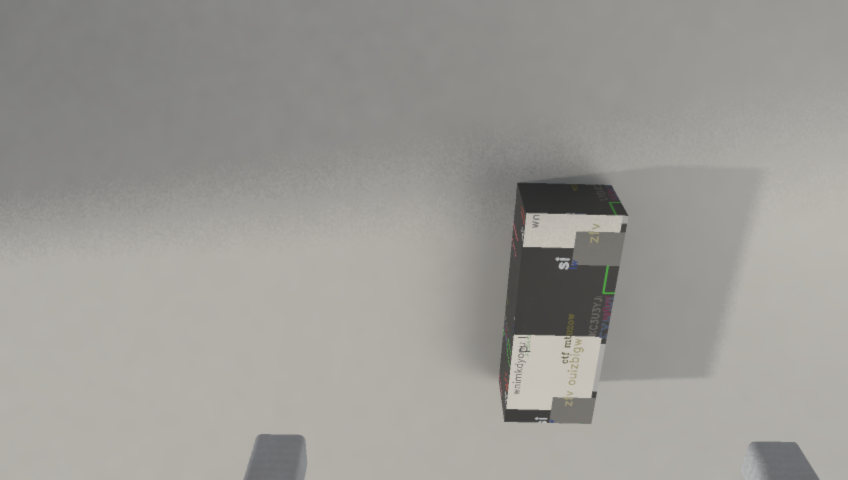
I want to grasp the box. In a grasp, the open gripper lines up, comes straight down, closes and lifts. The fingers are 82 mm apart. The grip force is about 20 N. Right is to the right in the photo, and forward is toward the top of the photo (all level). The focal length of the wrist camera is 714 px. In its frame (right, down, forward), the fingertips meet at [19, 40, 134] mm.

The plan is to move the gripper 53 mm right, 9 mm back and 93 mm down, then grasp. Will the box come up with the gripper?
No
